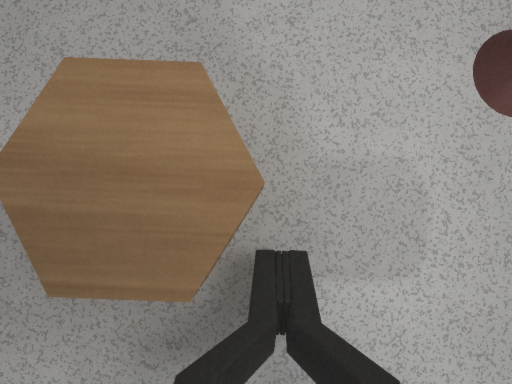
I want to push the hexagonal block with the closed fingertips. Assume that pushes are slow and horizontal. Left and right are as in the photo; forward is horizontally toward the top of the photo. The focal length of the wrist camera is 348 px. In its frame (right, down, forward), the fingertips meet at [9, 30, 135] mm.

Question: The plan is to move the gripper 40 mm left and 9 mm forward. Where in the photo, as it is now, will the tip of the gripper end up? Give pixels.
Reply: [177, 246]

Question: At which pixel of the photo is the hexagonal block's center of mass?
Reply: [145, 182]

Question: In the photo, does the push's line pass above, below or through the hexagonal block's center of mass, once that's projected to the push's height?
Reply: Below it

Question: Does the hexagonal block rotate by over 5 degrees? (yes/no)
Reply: yes

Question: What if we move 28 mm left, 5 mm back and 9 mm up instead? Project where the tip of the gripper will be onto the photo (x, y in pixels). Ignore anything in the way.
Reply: [204, 286]

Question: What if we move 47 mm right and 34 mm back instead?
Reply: [402, 359]

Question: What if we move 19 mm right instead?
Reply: [327, 269]

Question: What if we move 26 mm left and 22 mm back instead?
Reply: [211, 327]
